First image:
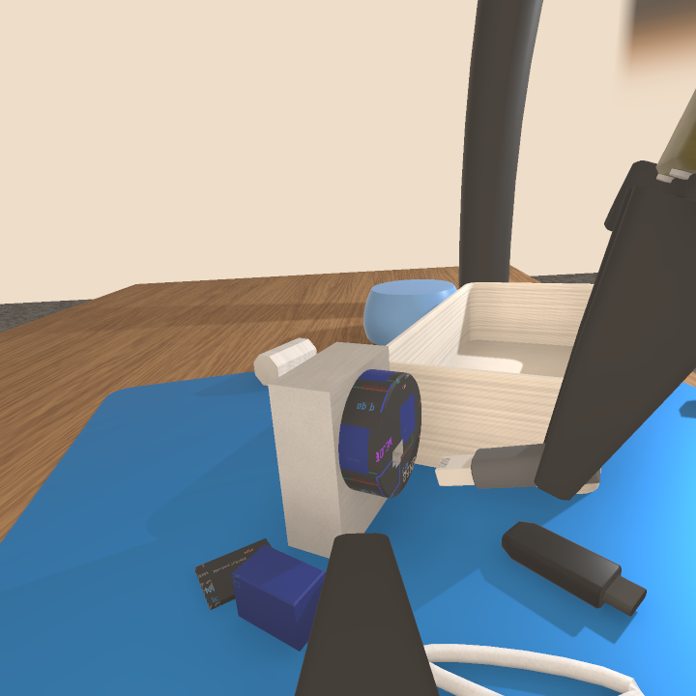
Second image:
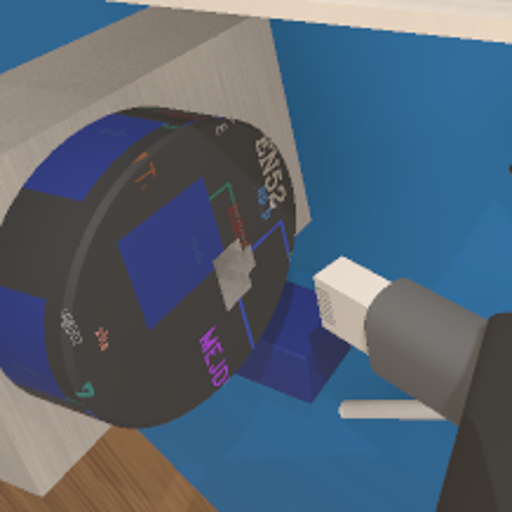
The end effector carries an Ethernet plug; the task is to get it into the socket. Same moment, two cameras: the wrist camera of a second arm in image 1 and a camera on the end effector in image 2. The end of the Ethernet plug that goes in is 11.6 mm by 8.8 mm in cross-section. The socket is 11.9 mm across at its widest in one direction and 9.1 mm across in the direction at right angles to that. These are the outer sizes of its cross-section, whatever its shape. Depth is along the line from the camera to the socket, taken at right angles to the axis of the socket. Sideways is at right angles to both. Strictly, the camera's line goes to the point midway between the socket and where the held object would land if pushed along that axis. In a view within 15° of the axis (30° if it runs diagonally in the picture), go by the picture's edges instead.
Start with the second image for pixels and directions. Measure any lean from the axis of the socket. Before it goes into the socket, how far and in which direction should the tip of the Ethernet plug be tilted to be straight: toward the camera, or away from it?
11° toward the camera

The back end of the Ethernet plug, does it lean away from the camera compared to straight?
No

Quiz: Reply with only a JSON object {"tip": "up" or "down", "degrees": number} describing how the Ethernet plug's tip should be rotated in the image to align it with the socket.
{"tip": "down", "degrees": 12}

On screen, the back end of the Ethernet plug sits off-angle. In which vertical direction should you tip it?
Up

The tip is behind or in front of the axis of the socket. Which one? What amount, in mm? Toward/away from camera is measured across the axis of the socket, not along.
3.5 mm behind
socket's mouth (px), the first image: (397, 453)
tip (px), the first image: (441, 470)
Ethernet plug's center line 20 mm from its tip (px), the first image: (490, 467)
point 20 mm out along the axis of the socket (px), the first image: (444, 461)
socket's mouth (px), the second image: (233, 274)
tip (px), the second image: (331, 290)
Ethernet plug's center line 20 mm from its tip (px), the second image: (411, 337)
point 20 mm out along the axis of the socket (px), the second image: (324, 297)
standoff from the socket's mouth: 18.9 mm
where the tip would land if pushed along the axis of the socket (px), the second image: (246, 269)
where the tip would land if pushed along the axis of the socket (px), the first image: (396, 462)
